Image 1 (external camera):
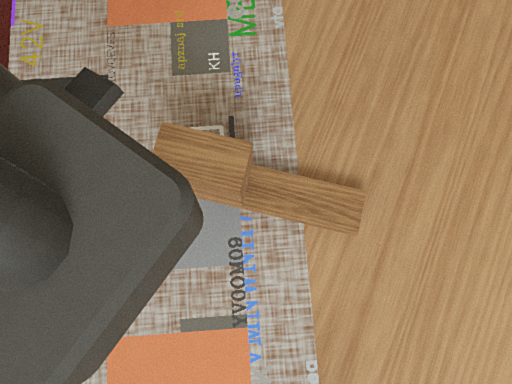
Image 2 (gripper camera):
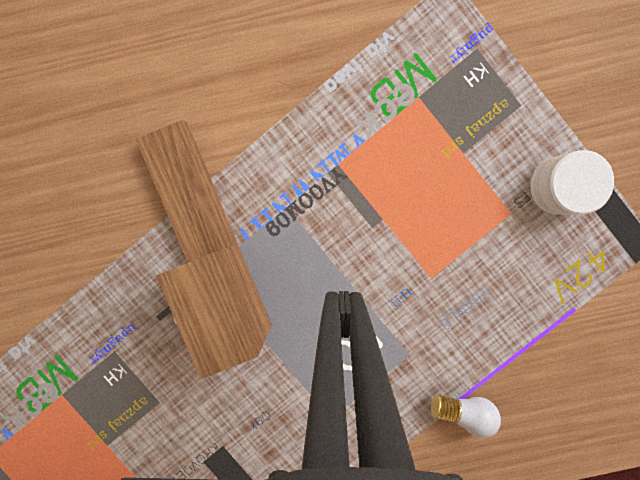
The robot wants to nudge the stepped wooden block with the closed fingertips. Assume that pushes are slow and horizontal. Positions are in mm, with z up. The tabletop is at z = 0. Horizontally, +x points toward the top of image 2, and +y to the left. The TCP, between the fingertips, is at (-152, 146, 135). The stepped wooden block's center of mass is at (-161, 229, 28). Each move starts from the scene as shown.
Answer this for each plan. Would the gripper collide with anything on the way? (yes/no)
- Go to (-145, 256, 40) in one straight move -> yes
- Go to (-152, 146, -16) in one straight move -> yes
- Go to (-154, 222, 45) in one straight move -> yes
